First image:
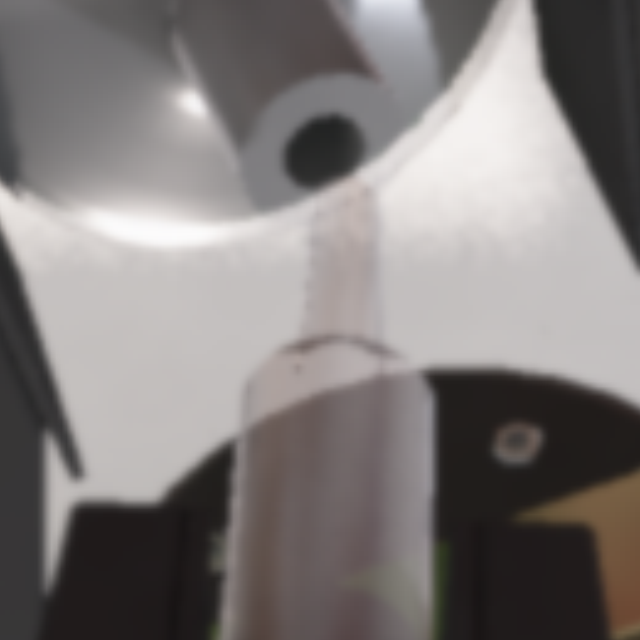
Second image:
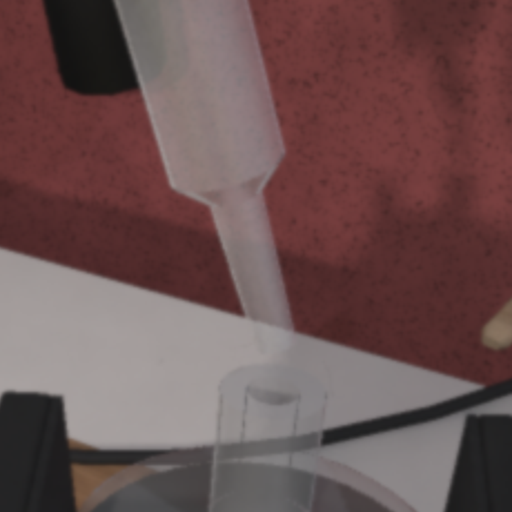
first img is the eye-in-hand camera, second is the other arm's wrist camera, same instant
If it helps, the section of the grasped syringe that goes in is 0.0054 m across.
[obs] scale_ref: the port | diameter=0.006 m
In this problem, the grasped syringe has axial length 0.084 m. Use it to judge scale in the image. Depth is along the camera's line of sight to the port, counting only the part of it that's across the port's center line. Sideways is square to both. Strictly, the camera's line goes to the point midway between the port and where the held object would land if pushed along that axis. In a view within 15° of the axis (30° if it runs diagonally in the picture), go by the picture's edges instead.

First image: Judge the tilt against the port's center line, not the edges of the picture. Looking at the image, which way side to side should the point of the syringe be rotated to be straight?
Left
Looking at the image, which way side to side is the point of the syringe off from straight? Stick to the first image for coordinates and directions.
Right
